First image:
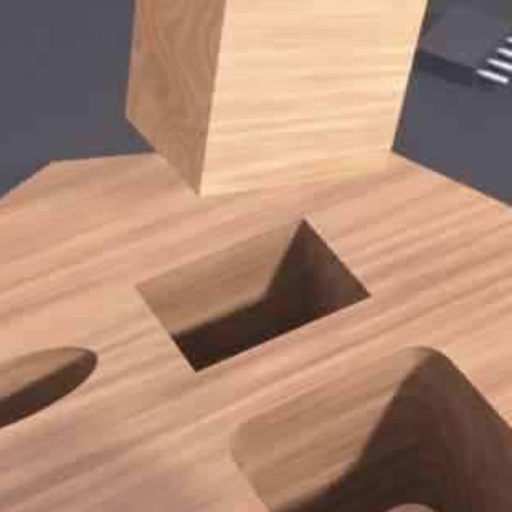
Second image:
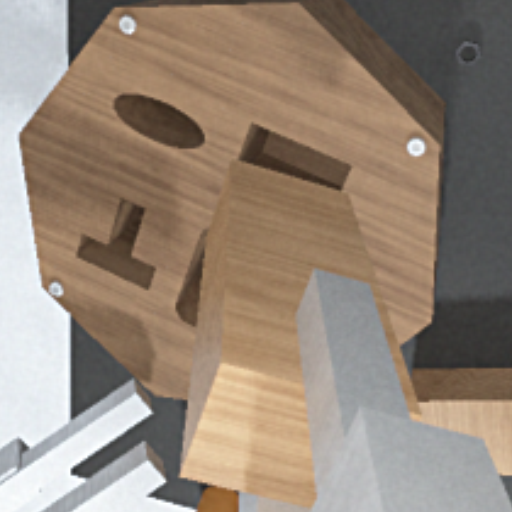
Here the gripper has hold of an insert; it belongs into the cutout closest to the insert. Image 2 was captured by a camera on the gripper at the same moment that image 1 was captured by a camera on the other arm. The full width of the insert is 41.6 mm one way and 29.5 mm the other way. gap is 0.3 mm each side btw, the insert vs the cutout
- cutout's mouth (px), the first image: (252, 290)
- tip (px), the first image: (257, 144)
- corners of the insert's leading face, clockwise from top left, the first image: (125, 116), (307, 99), (385, 170), (199, 196)
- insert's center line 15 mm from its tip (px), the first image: (269, 73)
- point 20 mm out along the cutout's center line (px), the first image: (245, 220)
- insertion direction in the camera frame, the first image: [-0.04, 0.65, 0.76]
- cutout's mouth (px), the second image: (287, 178)
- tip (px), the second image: (276, 214)
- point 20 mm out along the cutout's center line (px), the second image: (275, 194)
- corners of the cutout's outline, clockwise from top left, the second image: (251, 122), (352, 165), (323, 232), (226, 189)
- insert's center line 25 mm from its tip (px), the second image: (279, 246)
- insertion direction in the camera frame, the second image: [0.27, -0.35, 0.90]
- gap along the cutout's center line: 37.1 mm
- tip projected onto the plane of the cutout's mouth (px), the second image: (298, 181)
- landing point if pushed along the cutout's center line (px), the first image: (270, 281)

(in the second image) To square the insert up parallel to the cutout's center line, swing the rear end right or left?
left

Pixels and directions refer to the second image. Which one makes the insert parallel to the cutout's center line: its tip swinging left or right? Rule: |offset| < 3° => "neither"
right

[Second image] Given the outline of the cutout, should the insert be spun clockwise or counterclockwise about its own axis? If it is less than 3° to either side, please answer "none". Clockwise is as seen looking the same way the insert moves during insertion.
none

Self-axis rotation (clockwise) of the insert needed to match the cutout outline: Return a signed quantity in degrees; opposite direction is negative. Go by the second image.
2

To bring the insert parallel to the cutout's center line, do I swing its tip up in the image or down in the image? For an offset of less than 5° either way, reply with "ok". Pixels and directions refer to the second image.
ok

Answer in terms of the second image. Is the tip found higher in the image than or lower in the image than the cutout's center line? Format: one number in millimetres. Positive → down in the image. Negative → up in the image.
1.2

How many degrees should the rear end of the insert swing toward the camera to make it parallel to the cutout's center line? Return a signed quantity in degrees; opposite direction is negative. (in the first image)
9

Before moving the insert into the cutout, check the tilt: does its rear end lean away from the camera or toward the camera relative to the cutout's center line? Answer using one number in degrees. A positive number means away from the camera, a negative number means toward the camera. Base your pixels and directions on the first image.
9
